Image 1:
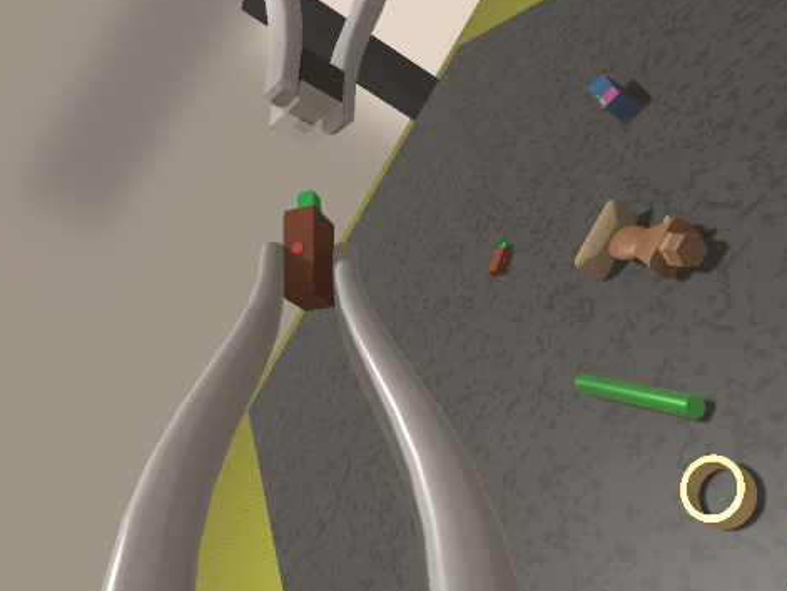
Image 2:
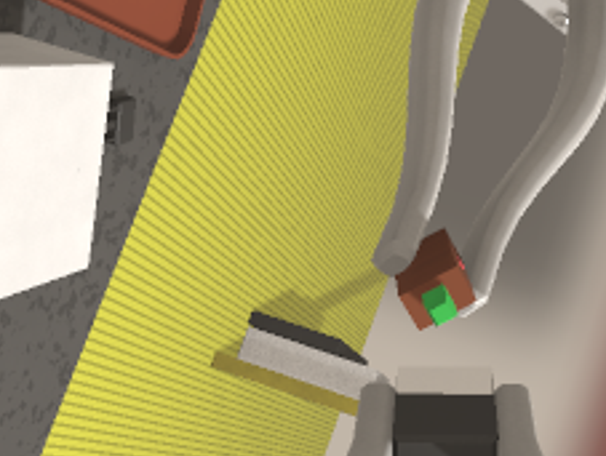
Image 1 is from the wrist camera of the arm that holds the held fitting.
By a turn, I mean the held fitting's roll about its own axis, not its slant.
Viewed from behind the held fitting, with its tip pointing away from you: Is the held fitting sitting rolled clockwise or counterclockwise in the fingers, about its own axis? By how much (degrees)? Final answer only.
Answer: 26° counterclockwise
